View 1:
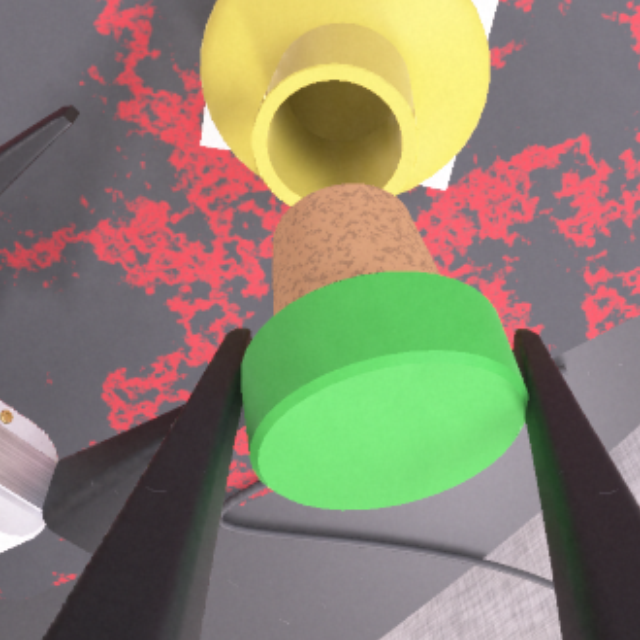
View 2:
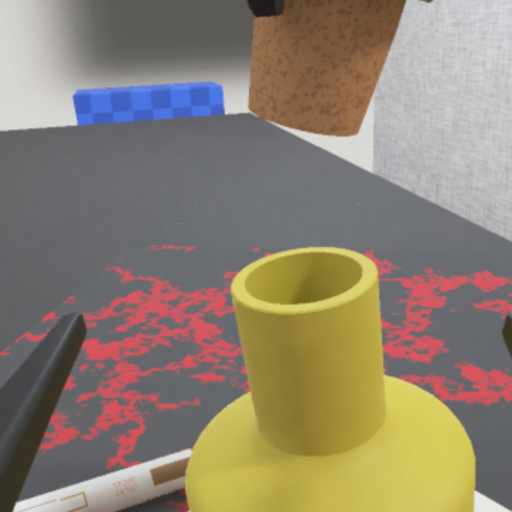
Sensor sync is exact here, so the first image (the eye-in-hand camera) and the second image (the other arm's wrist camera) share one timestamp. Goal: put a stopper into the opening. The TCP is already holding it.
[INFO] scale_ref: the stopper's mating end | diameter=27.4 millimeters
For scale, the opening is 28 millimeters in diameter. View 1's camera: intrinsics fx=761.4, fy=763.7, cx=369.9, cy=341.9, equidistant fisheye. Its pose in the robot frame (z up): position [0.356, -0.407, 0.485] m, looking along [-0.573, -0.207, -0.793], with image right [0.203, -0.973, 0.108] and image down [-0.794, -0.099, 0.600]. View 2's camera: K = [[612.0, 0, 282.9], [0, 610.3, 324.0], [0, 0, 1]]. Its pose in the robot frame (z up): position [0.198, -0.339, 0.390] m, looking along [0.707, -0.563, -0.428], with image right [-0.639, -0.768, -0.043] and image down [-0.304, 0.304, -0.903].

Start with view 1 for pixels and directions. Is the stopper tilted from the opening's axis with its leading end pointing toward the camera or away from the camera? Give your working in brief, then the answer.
Leading end at (343, 238)
30 mm back along its center line: (378, 384)
If it were straight, that would be at (335, 345)
The difference has a component of 43.1 px away from the camera
At about 5.83 px/mm, that's 43.1 / 5.83 = 7.4 mm
Its tail end leans asin(7.4 / 30) = 14° that way, so its leading end points toward the camera
Final answer: Toward
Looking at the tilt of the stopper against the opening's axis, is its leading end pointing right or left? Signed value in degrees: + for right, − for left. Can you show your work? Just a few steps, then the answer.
Leading end at (343, 238)
30 mm back along its center line: (378, 384)
If it were straight, that would be at (335, 345)
The difference has a component of 49.2 px right
At about 7.31 px/mm, that's 49.2 / 7.31 = 6.7 mm
Its tail end leans asin(6.7 / 30) = 13° that way, so its leading end points left
Final answer: -13
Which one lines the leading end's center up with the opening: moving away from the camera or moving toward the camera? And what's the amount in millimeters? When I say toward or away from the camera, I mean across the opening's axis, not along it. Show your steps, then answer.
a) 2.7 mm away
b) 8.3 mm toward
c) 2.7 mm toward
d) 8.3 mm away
View 1: leading end at (343, 238), opening at (334, 144)
View 2: leading end at (303, 118), opening at (303, 276)
Let g be the gap along the axis, d the offset away from view 1's camera, and s the offset to the right in view 1
s ≈ 3.3 mm
In view 1 it looks 15.1 mm out along the axis: 0.36 g + 0.93 d - 0.03 s = 15.1
In view 2 it looks 32.2 mm out along the axis: 0.91 g - 0.31 d + 0.29 s = 32.2
Solving: g = 35.3 mm, d = 2.7 mm
Final answer: c
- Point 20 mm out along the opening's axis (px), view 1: (329, 184)
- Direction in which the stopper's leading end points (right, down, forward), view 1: [-0.19, -0.77, 0.61]
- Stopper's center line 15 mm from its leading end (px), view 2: (320, 40)
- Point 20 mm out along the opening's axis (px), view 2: (292, 193)
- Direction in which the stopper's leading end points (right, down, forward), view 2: [-0.21, 0.84, 0.50]
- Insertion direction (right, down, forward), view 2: [0.13, 0.86, 0.49]
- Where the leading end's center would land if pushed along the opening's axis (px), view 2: (321, 273)
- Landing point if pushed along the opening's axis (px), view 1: (349, 158)
